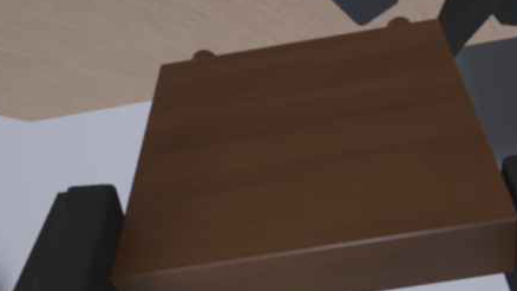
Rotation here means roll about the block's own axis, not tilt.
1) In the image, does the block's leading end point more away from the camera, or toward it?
Away
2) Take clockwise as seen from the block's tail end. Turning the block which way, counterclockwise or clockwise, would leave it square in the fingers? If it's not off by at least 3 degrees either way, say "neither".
Clockwise
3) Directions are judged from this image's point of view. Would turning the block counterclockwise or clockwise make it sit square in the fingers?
Clockwise
